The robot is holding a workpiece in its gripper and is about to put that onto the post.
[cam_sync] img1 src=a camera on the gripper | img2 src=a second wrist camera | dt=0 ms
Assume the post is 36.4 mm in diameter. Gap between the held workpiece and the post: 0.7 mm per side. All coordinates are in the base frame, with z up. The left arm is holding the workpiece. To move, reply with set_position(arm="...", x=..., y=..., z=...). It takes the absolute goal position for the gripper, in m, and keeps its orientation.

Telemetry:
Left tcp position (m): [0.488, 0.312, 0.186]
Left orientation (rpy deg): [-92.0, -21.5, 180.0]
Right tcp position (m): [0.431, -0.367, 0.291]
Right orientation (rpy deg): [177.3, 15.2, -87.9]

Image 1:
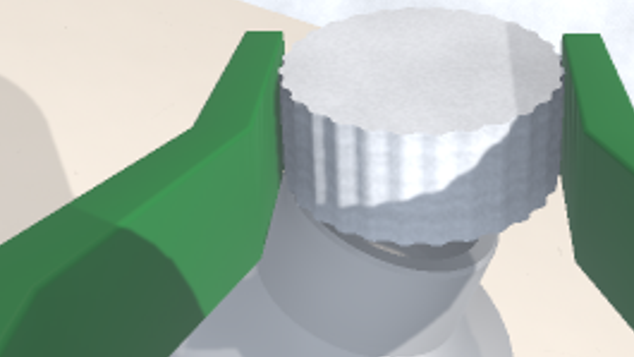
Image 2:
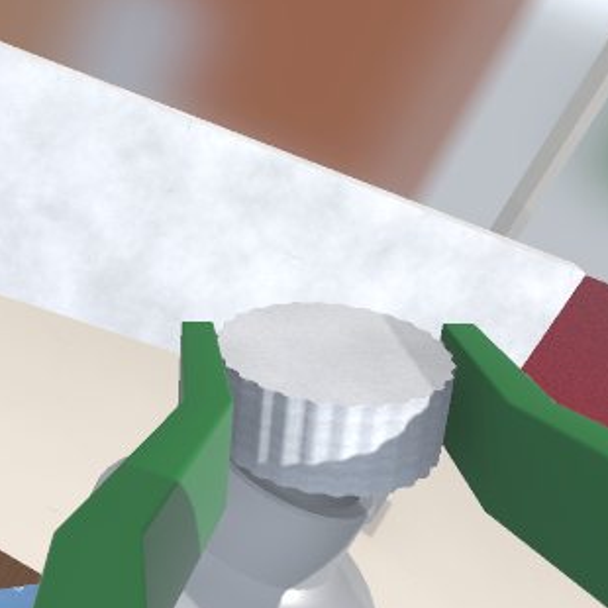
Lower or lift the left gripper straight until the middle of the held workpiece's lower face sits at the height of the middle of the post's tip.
set_position(arm="left", x=0.488, y=0.312, z=0.177)
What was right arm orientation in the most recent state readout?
[177.3, 15.2, -87.9]
